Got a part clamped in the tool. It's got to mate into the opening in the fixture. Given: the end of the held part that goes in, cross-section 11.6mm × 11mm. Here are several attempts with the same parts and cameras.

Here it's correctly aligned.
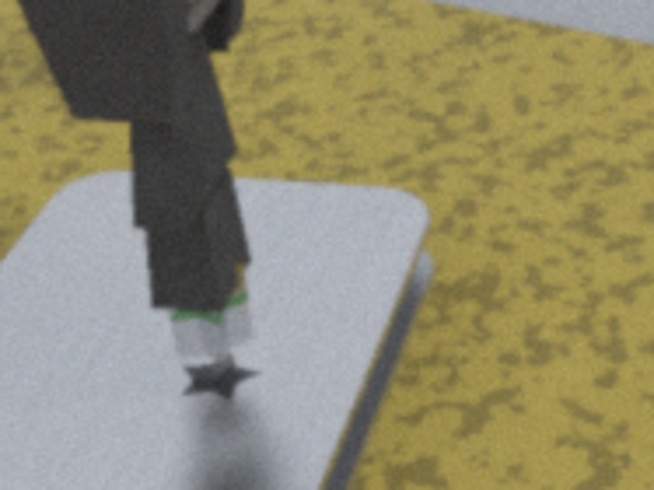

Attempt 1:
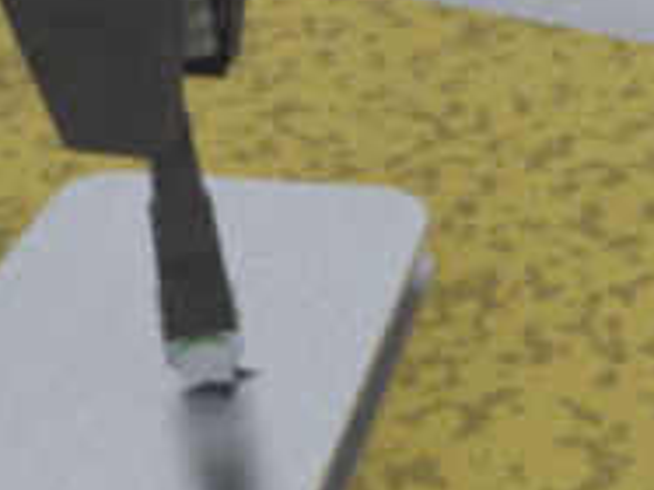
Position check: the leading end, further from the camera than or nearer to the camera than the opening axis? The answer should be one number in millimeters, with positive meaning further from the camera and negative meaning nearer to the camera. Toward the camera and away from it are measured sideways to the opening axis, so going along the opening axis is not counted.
-1.1
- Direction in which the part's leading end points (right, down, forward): [0.04, 0.81, 0.59]

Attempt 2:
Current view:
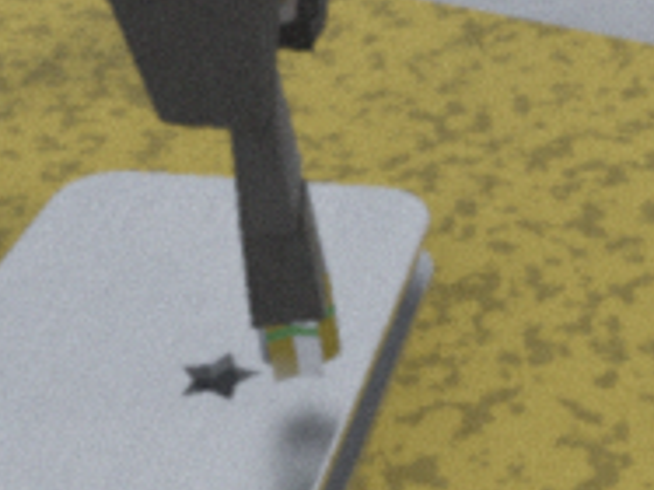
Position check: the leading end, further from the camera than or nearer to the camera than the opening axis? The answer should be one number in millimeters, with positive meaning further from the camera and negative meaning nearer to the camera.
-7.9
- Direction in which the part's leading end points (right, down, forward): [0.10, 0.86, 0.50]

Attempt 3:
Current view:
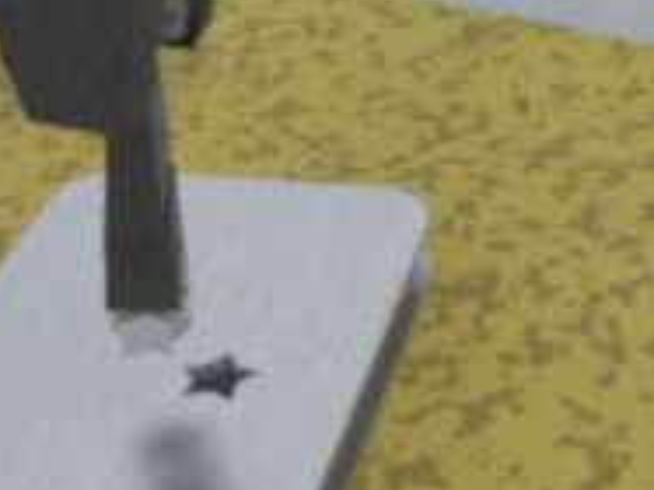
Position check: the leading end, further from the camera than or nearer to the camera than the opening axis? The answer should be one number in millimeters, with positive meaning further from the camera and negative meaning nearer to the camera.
-0.6
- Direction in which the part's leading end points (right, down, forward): [-0.07, 0.76, 0.64]
